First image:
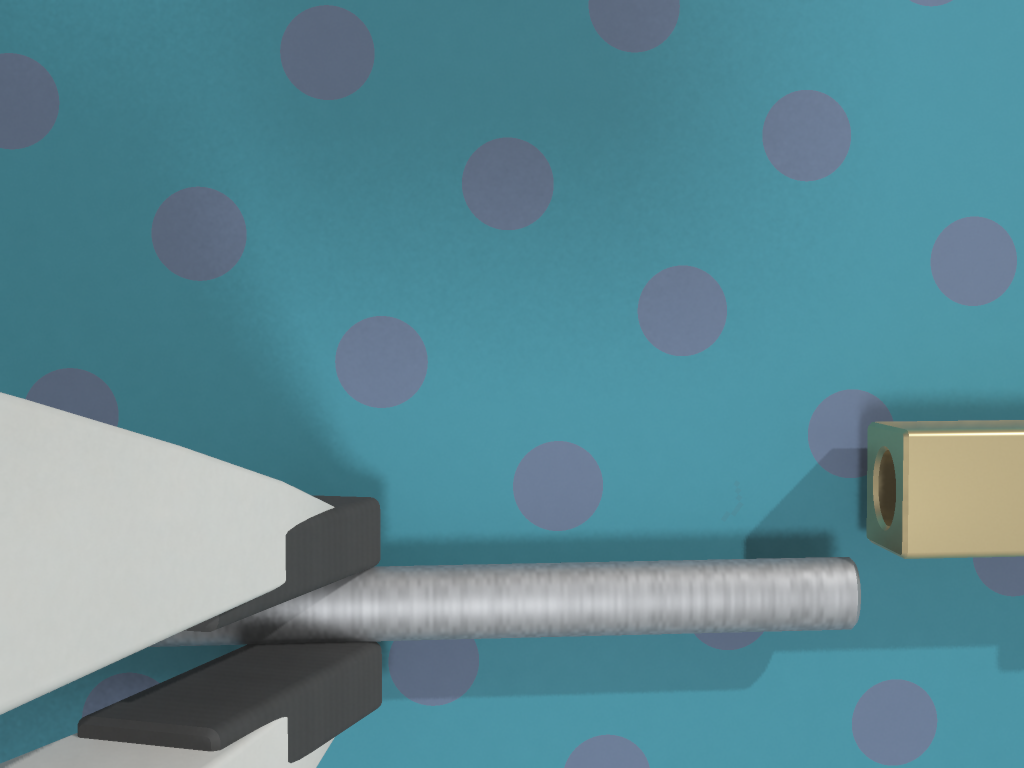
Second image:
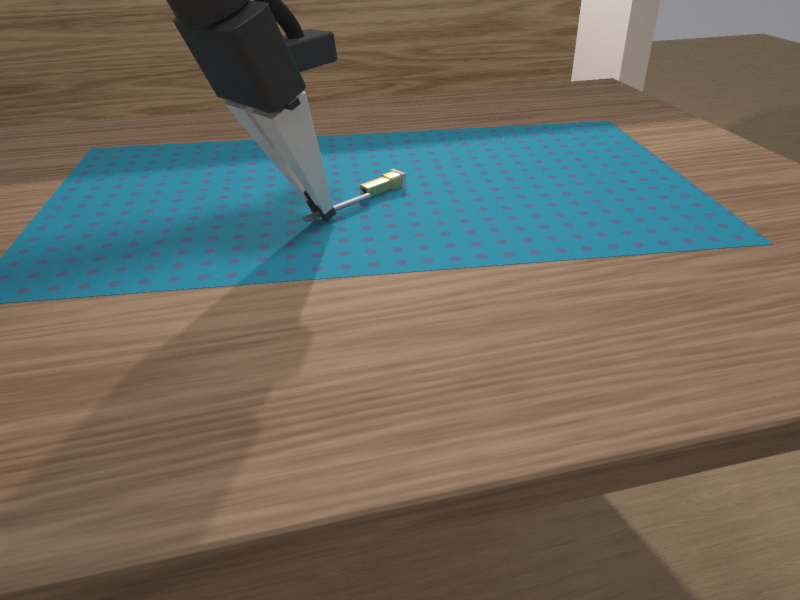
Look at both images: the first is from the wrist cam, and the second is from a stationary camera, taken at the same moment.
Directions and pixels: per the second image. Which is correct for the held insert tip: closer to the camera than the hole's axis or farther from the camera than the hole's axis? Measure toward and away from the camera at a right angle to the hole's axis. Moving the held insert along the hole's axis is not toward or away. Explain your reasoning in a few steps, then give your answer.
The second image: leading end at (368, 195), hole at (364, 191)
The first image: leading end at (853, 593), hole at (884, 488)
Let g be the gap along the axis, d the offset away from the second image's camera, and s the offset downward in the second image
s ≈ 5.3 mm
In the second image it looks -3.0 mm out along the axis: 0.81 g + 0.58 d = -3.0
In the first image it looks 10.5 mm across the axis (down is positive): -0.94 d + 0.35 s = 10.5
Solving: g = 2.9 mm, d = -9.2 mm
Final answer: closer
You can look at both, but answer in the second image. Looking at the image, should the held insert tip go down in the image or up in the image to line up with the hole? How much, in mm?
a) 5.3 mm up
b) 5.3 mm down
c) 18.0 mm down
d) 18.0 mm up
a
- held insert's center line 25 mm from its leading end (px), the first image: (607, 598)
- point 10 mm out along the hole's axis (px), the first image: (786, 489)
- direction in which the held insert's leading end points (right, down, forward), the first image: [1.00, -0.01, 0.07]
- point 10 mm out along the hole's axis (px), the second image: (356, 194)
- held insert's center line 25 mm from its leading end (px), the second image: (348, 203)
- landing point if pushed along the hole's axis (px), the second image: (371, 194)
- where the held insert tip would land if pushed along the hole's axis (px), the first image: (882, 592)
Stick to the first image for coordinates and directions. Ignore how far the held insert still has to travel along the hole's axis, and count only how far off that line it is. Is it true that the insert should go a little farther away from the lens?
No
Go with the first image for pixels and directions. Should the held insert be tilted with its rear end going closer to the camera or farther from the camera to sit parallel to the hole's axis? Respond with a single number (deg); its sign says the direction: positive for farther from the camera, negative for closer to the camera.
0
